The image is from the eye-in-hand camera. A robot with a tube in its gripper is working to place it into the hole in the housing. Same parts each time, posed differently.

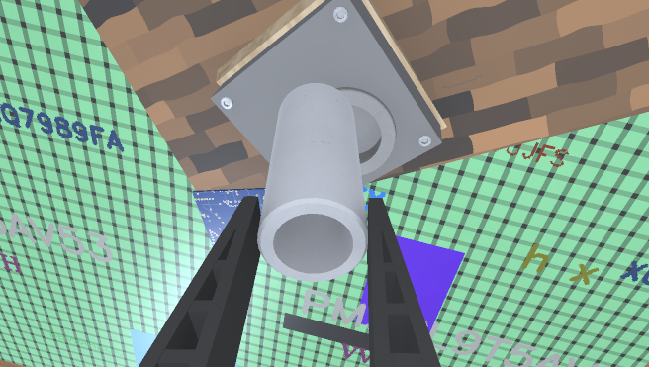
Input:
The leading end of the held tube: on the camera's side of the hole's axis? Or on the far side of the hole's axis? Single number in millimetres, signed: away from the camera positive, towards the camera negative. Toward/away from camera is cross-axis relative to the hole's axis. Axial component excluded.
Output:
-15
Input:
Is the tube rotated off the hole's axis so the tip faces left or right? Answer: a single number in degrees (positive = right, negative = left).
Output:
-8
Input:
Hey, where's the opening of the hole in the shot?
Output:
x=347, y=136
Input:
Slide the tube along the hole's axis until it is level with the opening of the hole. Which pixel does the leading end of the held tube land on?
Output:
x=325, y=96
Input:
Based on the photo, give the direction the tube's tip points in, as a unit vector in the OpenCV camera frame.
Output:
[-0.04, -0.65, 0.76]

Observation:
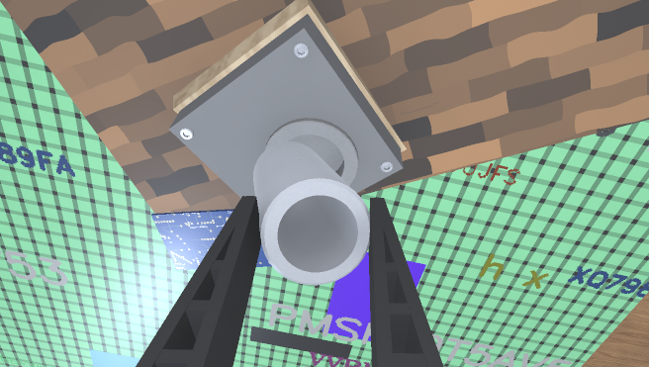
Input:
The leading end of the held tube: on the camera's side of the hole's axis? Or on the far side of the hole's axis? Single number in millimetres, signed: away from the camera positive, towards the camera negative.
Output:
-6
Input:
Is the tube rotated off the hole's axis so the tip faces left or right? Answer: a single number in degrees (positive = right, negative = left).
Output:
-9
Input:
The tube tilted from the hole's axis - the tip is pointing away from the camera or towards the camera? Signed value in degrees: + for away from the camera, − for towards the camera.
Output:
25
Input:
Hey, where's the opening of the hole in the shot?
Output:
x=311, y=164
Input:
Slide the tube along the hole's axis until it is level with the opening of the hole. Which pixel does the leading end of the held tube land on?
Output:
x=294, y=149
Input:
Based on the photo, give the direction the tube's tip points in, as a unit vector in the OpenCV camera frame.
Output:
[-0.22, -0.33, 0.92]

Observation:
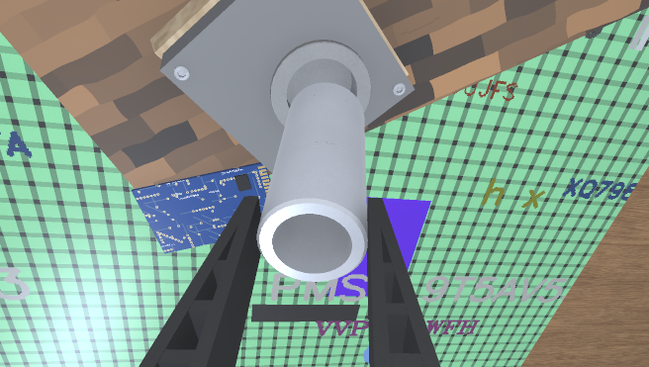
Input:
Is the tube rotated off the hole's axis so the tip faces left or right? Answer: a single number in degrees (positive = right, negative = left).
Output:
12
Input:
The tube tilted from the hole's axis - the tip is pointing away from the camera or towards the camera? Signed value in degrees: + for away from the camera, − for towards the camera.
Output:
7
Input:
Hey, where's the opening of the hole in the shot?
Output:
x=322, y=94
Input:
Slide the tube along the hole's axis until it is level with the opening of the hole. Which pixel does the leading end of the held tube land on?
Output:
x=316, y=95
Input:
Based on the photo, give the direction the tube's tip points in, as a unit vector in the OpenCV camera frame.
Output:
[0.02, -0.65, 0.76]

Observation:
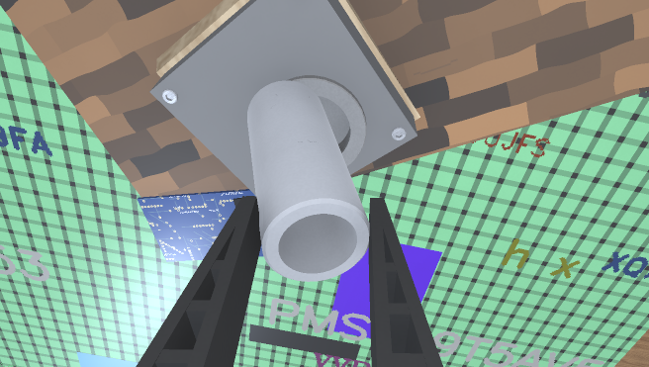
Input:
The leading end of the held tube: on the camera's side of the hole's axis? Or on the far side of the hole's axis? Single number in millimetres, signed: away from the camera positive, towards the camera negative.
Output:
-5
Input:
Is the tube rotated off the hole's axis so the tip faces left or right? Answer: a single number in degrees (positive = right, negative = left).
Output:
-13
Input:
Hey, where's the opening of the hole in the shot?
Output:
x=312, y=131
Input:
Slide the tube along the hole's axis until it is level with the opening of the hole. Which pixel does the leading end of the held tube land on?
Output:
x=287, y=113
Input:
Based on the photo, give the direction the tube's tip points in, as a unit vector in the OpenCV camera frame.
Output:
[-0.22, -0.65, 0.73]

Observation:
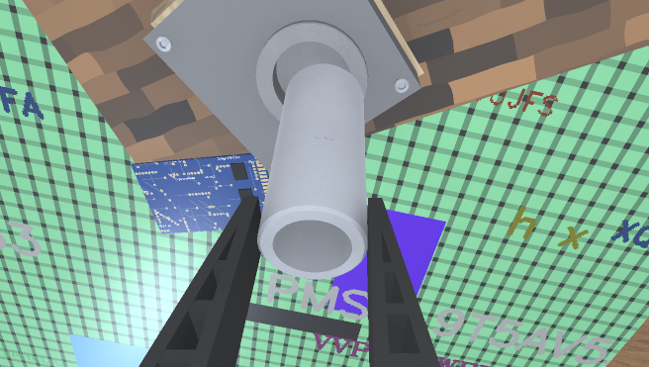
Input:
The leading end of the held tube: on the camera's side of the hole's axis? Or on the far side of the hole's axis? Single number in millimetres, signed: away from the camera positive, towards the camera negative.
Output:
3
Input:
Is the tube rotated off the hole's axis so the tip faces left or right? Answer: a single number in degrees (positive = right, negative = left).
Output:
-2
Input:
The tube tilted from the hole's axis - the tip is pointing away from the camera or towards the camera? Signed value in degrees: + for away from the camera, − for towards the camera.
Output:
-7
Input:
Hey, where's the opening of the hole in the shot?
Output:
x=312, y=82
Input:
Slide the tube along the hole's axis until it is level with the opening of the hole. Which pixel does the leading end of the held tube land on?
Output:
x=325, y=92
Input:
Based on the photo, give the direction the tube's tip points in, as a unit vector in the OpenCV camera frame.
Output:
[0.01, -0.74, 0.68]

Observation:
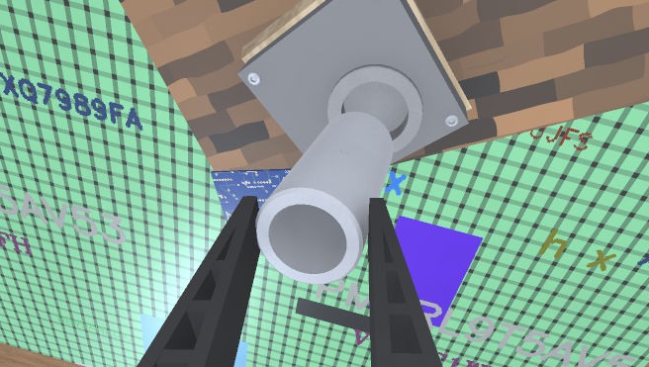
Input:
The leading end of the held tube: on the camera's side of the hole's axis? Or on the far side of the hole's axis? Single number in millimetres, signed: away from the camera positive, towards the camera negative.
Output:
1
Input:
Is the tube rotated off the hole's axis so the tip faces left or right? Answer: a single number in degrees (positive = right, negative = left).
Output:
6
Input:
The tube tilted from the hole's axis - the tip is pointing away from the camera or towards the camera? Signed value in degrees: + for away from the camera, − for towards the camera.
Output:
9
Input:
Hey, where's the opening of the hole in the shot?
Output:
x=374, y=114
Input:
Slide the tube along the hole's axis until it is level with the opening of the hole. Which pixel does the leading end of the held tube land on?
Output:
x=363, y=114
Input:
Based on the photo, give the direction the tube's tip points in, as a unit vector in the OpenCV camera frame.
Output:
[0.19, -0.50, 0.85]

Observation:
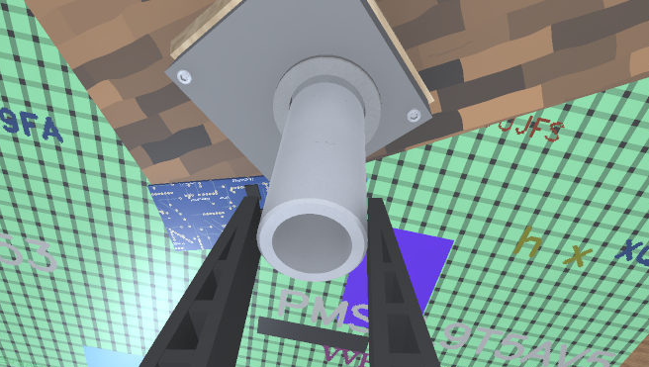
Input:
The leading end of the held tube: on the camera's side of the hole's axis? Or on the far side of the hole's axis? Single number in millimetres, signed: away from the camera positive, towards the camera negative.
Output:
0
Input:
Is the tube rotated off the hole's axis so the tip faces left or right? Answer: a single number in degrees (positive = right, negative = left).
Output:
0
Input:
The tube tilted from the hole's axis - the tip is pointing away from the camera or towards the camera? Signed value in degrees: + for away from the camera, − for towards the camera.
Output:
0
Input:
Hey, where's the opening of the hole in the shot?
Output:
x=327, y=112
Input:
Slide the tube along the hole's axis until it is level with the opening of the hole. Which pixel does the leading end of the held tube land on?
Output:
x=327, y=112
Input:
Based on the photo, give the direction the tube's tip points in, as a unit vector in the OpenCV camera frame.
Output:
[0.02, -0.65, 0.76]

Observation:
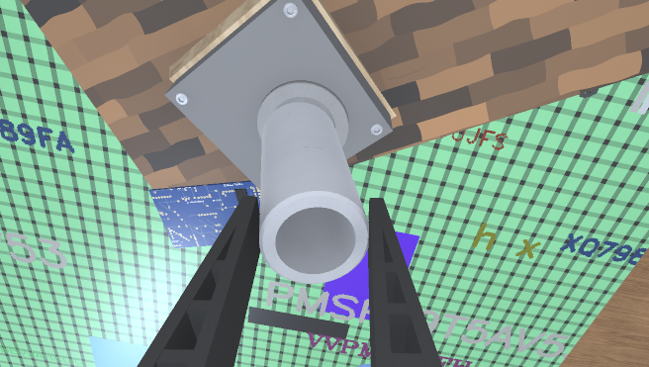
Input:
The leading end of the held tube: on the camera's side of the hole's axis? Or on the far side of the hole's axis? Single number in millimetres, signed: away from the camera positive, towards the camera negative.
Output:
-12
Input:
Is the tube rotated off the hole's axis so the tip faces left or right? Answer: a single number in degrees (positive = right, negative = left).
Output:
-7
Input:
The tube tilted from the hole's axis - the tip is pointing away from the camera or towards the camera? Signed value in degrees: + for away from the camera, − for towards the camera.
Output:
8
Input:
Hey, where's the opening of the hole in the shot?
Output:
x=303, y=127
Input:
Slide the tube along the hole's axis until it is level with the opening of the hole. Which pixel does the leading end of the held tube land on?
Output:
x=305, y=103
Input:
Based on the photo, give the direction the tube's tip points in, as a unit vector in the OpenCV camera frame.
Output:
[-0.15, -0.55, 0.82]
